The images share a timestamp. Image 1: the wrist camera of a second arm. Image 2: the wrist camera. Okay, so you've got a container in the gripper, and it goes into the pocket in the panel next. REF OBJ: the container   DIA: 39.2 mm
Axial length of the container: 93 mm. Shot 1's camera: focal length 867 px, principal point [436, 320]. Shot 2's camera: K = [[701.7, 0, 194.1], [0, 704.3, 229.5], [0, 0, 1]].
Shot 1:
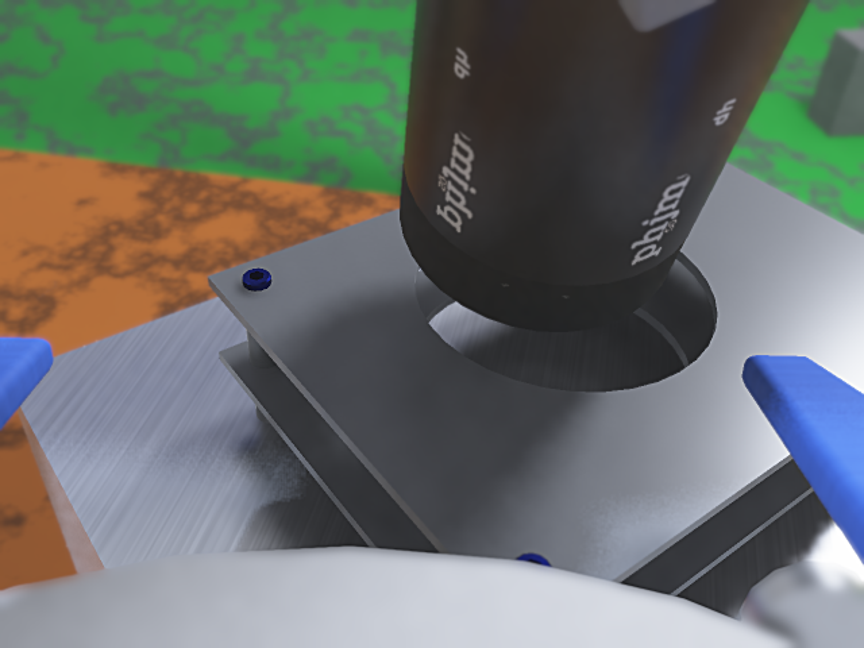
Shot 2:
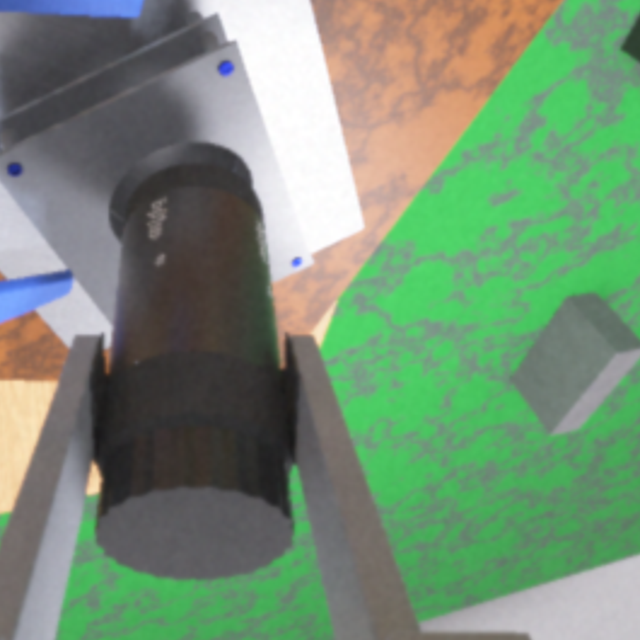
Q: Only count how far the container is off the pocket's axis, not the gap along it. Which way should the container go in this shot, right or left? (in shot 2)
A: It should go left.
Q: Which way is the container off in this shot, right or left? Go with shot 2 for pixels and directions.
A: It's off to the right.
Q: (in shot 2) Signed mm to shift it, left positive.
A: 1.9 mm
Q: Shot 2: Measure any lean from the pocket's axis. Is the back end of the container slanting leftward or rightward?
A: It slants leftward.
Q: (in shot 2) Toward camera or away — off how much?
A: 6.1 mm toward the camera.
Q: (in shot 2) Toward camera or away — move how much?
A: 6.1 mm away from the camera.
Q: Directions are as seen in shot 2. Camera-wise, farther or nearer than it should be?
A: Nearer
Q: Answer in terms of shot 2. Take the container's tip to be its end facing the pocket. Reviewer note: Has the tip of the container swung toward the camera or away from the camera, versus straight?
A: The tip has swung 7° away from the camera.
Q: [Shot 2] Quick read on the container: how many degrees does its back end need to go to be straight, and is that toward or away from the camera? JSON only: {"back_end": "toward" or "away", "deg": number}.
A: {"back_end": "away", "deg": 7}
